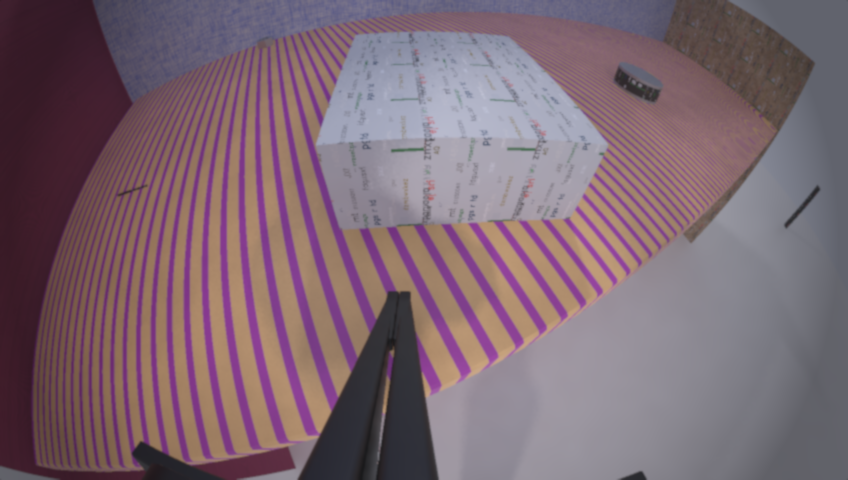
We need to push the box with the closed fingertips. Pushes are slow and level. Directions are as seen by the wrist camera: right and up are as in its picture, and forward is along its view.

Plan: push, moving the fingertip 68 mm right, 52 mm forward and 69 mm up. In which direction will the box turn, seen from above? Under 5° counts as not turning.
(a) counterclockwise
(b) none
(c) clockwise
a

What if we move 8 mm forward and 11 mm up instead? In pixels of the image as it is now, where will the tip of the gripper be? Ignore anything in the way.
(400, 274)

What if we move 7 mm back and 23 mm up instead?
(397, 252)

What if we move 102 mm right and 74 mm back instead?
(672, 321)
